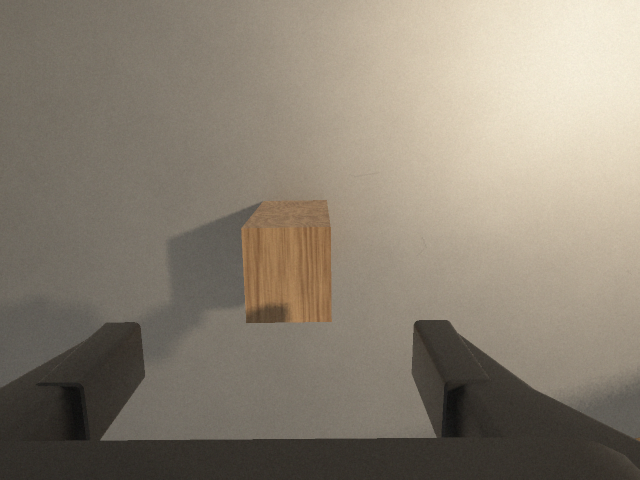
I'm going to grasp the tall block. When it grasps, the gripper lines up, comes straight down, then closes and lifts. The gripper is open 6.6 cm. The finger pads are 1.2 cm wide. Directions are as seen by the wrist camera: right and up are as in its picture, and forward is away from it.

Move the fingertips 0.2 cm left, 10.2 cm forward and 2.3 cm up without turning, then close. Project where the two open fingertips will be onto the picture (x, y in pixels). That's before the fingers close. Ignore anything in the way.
(222, 249) and (364, 248)

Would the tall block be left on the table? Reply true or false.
false
